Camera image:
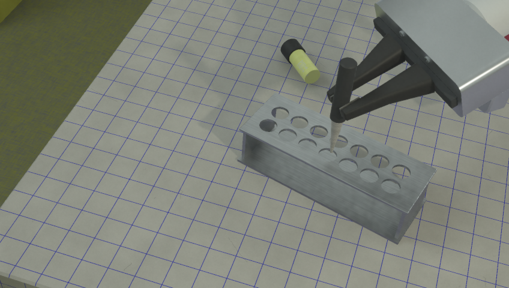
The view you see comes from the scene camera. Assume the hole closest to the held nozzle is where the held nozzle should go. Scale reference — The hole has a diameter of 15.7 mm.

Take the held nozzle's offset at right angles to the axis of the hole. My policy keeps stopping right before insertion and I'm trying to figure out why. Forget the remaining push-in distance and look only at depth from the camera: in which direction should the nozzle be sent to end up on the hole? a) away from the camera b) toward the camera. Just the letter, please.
a
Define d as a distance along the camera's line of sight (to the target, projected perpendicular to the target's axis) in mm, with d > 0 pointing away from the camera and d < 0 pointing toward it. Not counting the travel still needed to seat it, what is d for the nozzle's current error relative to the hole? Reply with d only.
-2.2
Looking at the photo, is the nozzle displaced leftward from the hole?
No
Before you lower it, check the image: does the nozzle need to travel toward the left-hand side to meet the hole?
Yes
